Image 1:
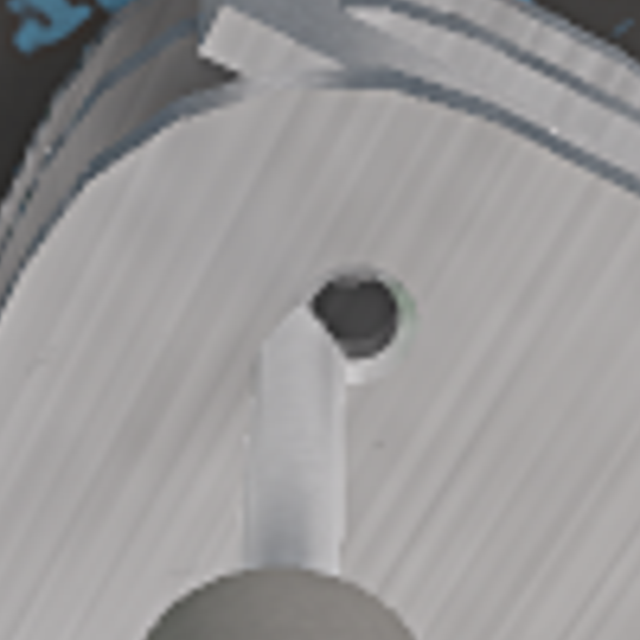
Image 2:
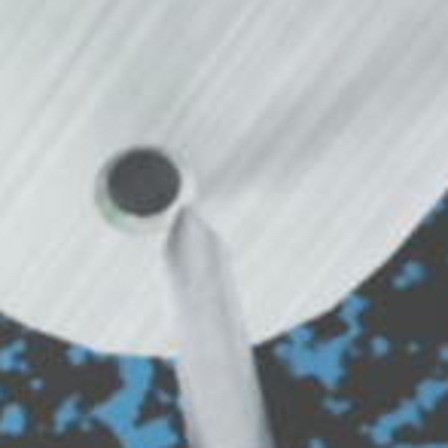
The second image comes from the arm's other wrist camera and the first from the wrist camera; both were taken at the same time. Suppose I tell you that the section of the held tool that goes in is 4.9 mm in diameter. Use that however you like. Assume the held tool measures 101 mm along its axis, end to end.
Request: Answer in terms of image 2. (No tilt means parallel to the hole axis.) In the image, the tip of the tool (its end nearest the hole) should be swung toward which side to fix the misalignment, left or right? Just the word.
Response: right
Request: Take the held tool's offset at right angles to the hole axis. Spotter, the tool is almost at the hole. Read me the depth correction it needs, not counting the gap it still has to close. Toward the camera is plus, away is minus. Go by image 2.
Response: +1.5 mm
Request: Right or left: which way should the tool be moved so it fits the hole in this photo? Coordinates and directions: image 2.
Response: left
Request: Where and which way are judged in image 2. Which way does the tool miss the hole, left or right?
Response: right
